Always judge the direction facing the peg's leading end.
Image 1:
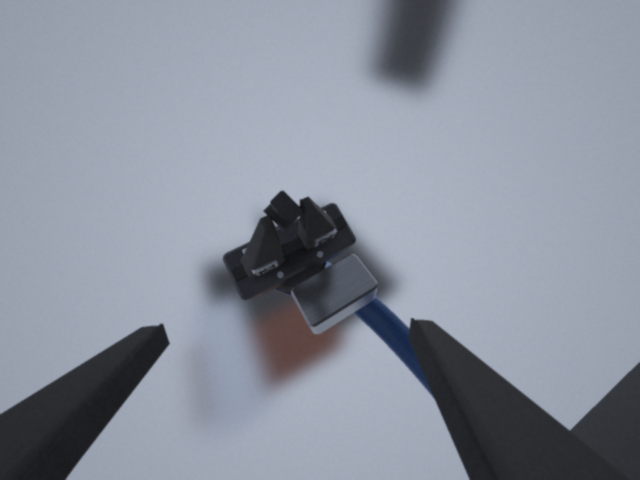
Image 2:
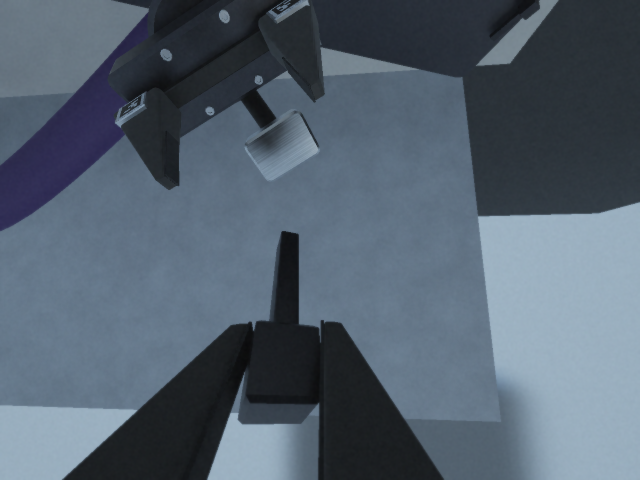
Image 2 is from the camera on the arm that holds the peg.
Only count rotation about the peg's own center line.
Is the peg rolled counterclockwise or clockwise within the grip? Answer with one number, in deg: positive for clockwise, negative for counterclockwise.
-19.5
